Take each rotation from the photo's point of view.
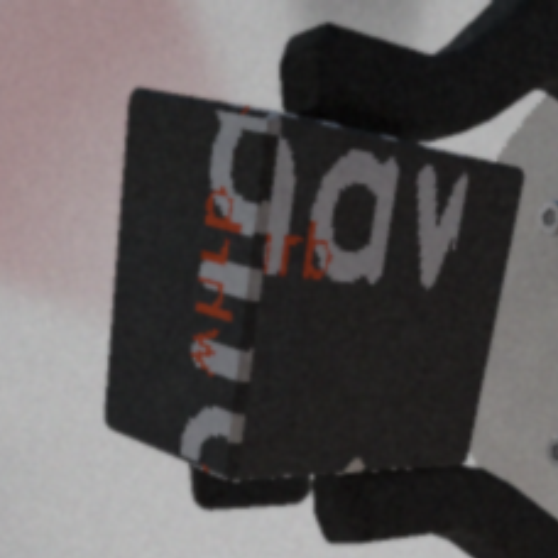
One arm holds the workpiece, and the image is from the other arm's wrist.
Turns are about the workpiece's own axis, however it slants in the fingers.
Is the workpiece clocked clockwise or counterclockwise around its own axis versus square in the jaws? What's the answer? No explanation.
Clockwise
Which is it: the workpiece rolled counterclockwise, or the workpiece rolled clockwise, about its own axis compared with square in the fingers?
Clockwise
